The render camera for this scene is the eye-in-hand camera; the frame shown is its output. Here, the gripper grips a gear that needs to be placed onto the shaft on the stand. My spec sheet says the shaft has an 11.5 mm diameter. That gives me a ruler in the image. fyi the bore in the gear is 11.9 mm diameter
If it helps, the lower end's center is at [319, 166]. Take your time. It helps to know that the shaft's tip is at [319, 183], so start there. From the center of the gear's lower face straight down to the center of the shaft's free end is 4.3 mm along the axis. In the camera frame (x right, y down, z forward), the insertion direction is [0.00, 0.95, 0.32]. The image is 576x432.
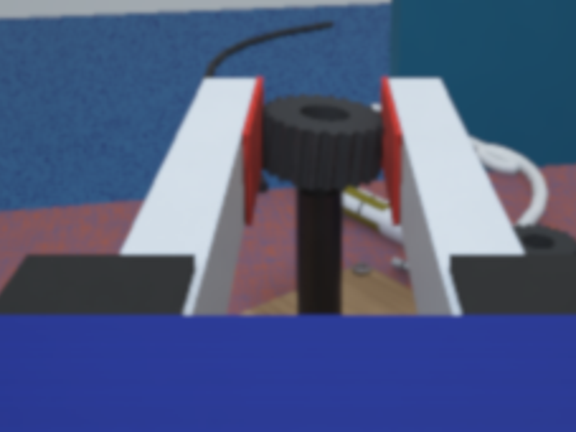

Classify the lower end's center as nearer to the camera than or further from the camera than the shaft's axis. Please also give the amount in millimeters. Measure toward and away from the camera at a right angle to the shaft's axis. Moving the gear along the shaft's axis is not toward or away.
0.1 mm further
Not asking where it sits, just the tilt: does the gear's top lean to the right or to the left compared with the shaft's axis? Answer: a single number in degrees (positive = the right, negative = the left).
6
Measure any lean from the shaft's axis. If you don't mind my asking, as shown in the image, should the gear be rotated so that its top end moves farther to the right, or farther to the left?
Its top end should move 6° farther to the left.
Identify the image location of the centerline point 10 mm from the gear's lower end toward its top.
[323, 126]
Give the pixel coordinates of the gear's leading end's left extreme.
[264, 161]
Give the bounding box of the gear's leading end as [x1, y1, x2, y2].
[264, 146, 373, 188]
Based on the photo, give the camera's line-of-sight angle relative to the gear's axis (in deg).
69
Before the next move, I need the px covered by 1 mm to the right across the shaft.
4.2
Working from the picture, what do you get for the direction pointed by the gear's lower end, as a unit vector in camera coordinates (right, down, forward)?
[-0.10, 0.95, 0.31]
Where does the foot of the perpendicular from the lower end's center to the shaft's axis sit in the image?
[319, 166]
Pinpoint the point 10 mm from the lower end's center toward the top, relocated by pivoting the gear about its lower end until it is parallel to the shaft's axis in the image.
[319, 125]
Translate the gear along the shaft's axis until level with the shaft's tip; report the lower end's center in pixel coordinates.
[319, 182]
